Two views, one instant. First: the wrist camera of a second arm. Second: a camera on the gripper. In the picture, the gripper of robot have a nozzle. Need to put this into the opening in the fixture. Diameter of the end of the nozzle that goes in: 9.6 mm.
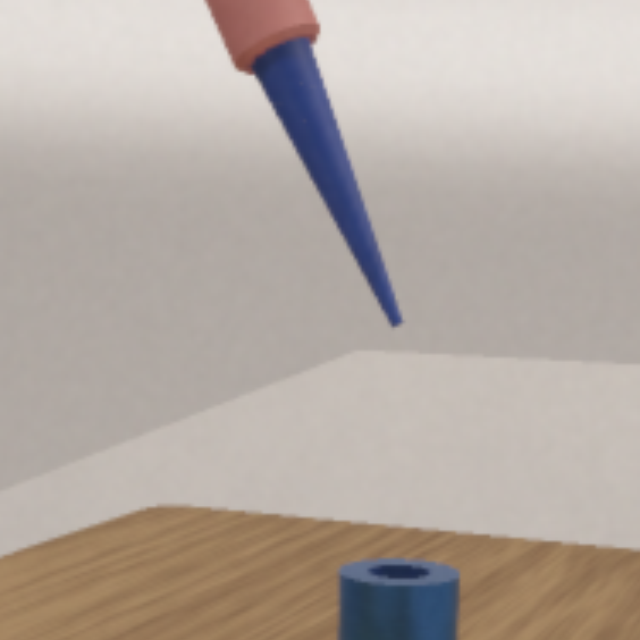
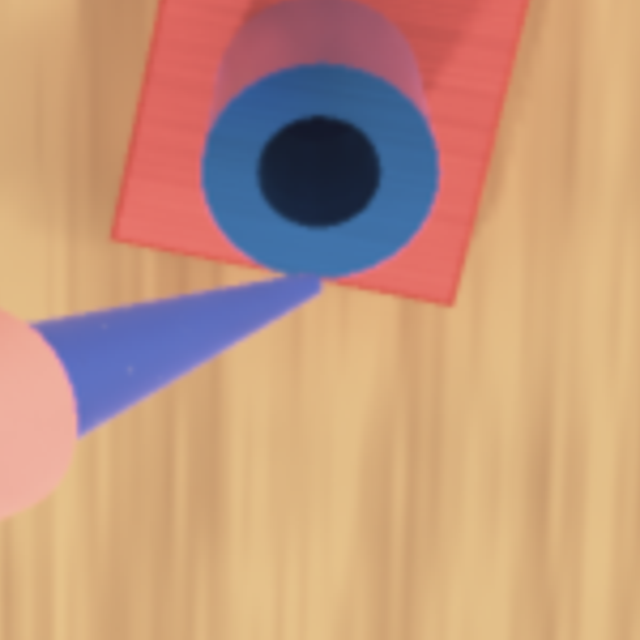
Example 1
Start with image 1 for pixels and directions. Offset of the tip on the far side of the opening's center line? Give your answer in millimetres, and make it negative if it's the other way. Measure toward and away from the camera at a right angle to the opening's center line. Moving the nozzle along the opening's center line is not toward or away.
-0.7

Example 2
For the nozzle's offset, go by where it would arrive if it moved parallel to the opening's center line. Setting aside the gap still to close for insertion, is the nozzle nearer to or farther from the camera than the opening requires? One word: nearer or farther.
nearer

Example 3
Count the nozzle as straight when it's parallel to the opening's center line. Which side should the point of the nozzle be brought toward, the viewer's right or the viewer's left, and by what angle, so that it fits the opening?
The viewer's left, 26°

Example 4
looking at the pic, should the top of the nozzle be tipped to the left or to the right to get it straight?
right

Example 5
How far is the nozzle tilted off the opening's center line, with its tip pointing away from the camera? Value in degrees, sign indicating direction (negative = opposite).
-10

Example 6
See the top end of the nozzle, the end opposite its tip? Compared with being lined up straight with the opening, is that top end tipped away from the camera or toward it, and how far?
Away from the camera, 10 degrees.
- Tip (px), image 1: [397, 325]
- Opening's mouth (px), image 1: [399, 571]
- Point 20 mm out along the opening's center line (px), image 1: [402, 446]
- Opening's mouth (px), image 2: [318, 172]
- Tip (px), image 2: [310, 284]
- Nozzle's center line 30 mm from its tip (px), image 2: [91, 366]
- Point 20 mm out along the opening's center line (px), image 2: [319, 220]
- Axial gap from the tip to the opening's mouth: 38.3 mm
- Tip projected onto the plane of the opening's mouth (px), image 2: [308, 183]
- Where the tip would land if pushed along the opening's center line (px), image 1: [392, 572]
